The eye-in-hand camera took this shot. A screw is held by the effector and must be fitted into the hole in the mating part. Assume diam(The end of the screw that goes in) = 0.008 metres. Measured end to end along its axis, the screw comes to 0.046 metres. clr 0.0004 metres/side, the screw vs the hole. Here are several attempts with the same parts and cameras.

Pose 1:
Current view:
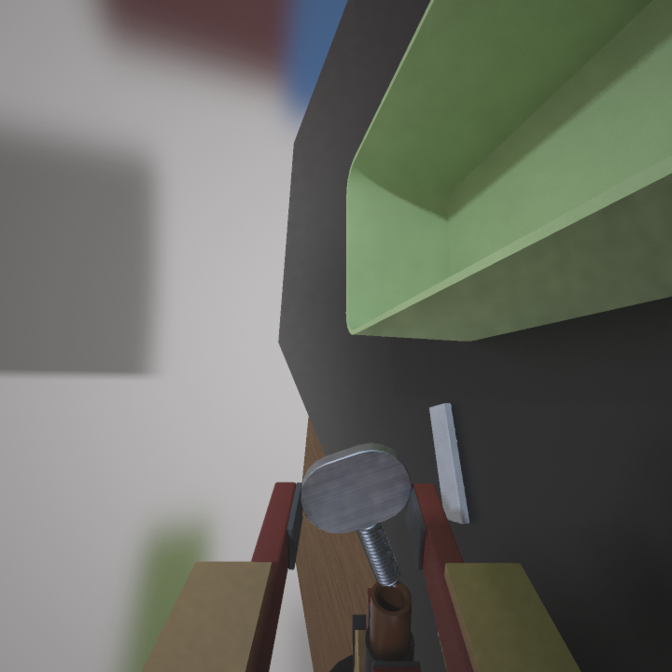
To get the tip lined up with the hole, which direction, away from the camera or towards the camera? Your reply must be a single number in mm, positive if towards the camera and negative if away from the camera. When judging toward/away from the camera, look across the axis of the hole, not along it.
+3.0
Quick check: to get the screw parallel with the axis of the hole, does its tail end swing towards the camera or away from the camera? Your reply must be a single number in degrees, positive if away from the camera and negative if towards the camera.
+4.3
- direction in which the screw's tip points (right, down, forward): [0.34, 0.93, 0.14]

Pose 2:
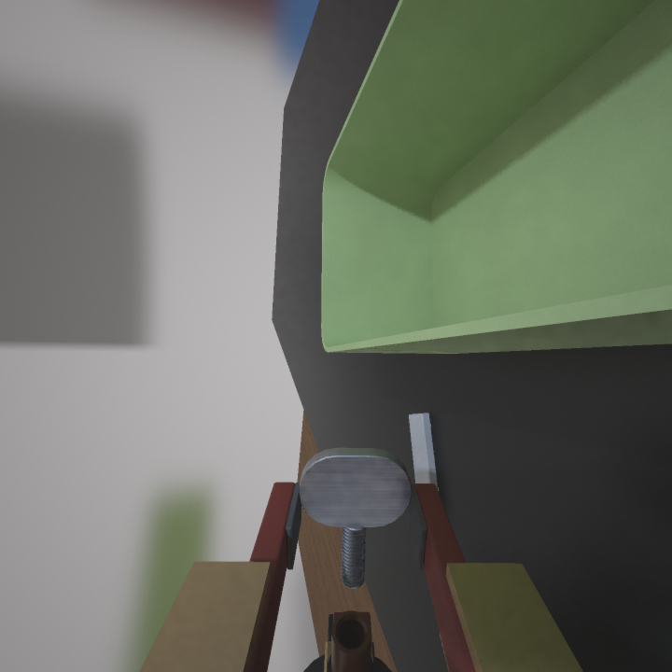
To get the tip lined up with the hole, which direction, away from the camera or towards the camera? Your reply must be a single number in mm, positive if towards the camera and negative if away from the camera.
+4.3
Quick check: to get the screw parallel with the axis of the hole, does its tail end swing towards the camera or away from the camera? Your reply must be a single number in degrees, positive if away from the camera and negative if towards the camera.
-2.6
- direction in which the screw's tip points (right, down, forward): [-0.02, 0.98, 0.17]

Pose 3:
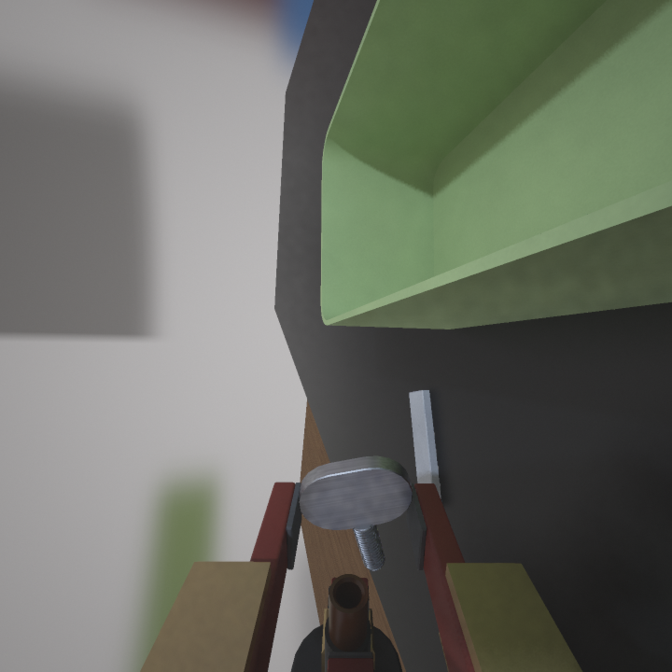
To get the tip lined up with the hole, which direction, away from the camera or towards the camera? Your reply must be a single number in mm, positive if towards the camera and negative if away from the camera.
+8.2
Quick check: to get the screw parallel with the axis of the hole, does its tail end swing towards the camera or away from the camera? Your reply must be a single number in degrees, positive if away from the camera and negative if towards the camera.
+11.9
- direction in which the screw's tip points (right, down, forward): [0.21, 0.89, 0.41]

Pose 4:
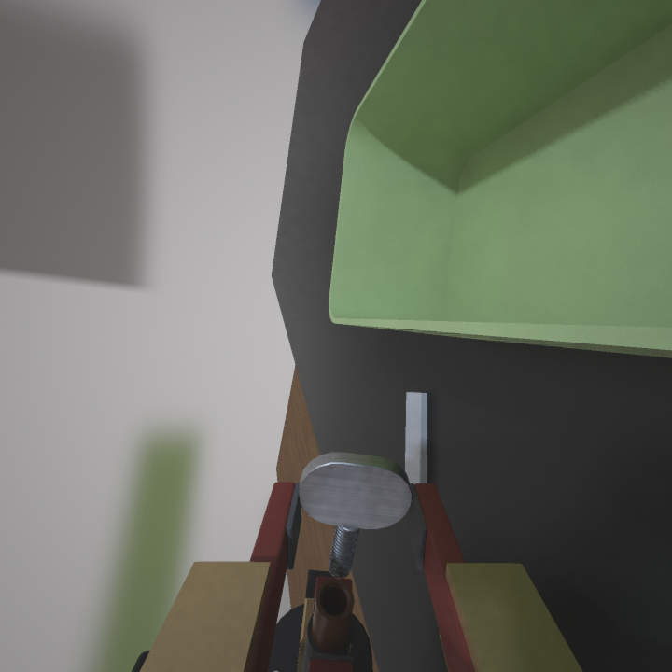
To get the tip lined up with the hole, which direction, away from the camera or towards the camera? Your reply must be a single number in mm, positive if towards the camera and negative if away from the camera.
+4.4
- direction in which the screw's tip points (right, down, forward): [-0.16, 0.93, 0.32]

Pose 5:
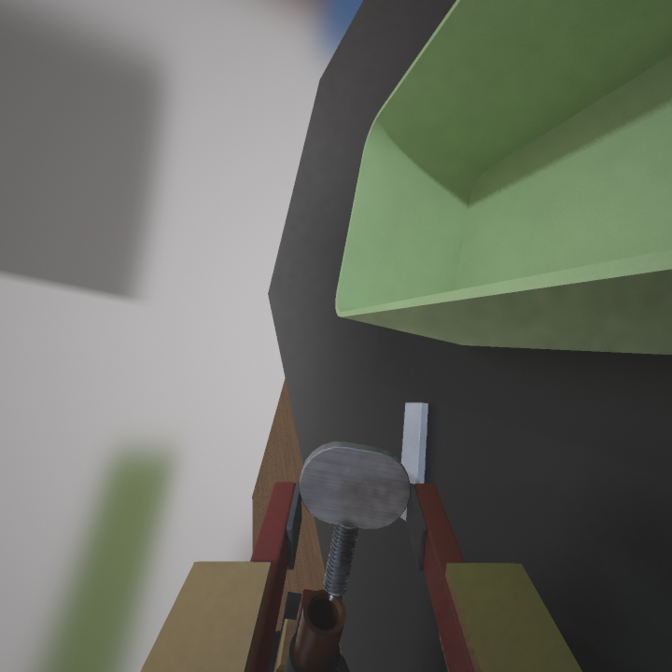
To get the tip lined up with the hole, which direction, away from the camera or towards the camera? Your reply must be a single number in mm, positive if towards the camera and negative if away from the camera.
+7.1
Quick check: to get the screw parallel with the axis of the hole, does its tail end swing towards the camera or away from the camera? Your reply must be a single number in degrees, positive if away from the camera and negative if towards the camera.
-12.2
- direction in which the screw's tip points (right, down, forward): [-0.19, 0.98, 0.02]

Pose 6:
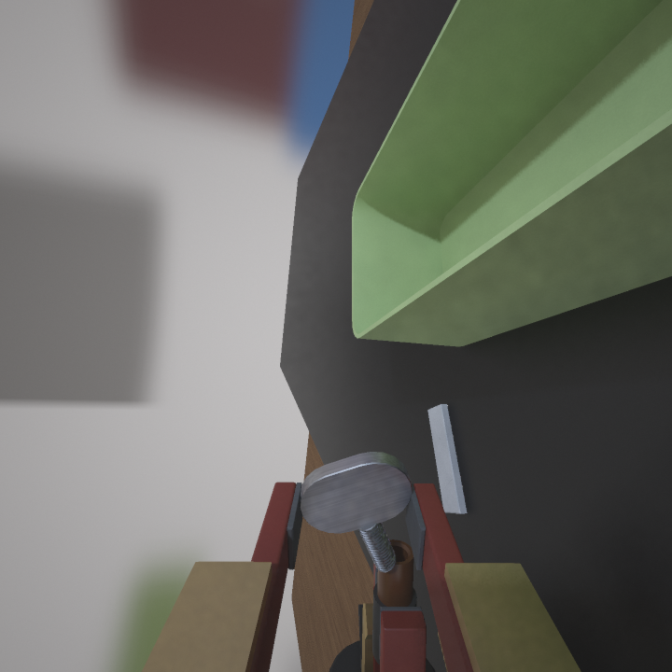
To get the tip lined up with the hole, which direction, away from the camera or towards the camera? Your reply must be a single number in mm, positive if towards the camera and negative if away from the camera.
-7.9
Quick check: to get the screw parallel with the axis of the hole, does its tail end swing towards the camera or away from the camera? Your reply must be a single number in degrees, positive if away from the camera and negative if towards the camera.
+22.3
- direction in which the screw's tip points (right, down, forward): [0.32, 0.87, 0.36]

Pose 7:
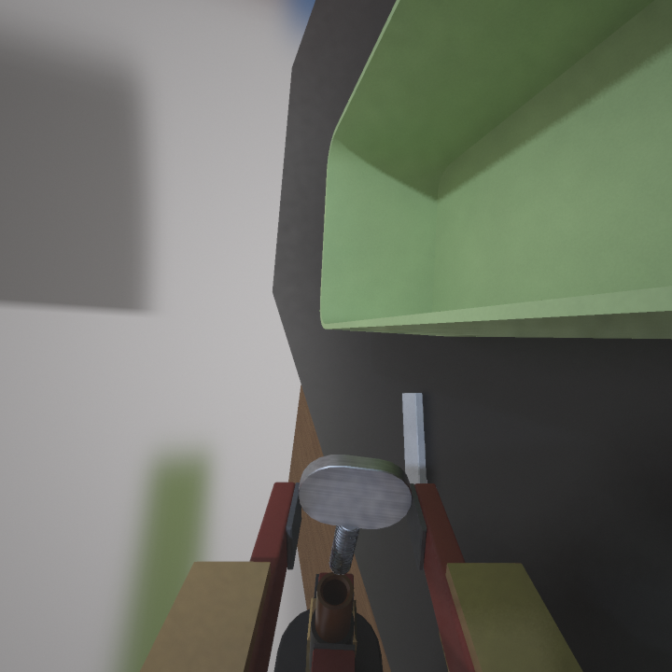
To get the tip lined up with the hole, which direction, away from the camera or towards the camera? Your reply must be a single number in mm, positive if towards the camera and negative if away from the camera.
+1.1
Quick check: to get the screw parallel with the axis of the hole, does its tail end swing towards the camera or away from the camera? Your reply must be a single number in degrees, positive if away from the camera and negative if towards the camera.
+4.8
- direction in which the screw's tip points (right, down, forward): [-0.15, 0.92, 0.37]
